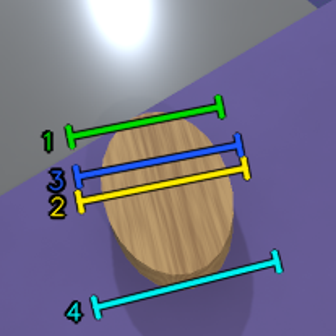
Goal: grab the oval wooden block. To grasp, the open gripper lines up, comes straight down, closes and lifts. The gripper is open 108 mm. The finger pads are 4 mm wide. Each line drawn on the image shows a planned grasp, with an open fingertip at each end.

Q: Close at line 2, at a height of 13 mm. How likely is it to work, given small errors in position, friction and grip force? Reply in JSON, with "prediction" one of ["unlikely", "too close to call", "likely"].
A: {"prediction": "likely"}
